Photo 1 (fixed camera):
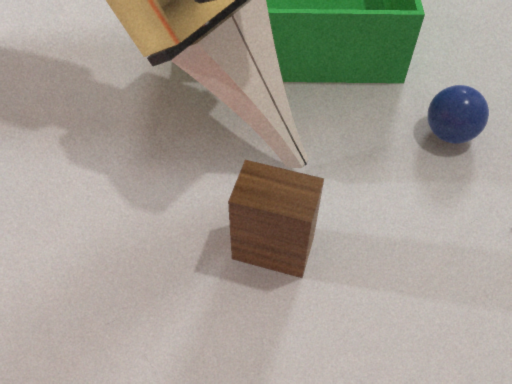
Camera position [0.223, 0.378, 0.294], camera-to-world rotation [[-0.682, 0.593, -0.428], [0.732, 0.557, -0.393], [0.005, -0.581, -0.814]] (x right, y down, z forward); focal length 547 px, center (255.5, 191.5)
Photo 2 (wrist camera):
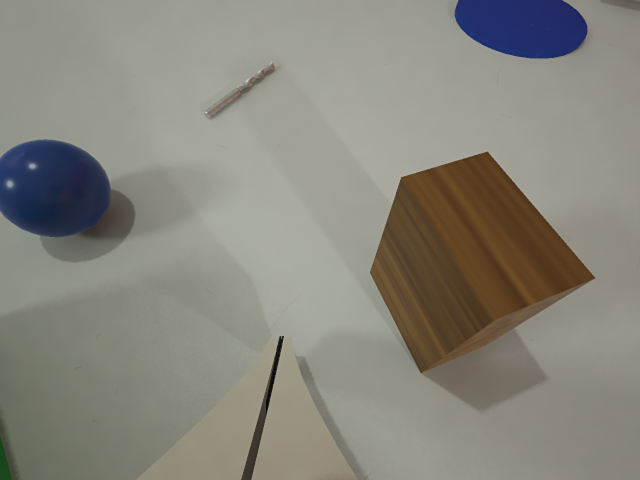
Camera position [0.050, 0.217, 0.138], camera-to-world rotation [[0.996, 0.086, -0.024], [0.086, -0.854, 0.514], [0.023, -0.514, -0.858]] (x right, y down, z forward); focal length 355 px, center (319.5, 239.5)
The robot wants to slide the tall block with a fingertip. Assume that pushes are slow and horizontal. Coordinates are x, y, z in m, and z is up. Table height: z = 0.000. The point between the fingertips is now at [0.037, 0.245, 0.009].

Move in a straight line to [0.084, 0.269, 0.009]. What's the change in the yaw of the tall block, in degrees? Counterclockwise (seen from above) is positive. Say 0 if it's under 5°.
0
